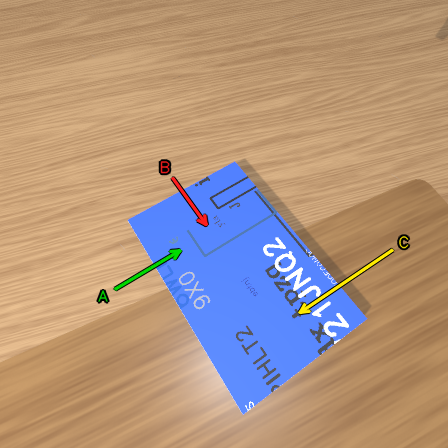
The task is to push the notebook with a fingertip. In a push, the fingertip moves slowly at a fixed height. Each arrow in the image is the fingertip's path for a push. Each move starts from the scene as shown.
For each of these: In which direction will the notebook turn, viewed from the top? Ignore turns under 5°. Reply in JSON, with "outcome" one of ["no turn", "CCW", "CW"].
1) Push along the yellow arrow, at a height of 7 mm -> {"outcome": "CW"}
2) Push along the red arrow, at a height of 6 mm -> {"outcome": "no turn"}
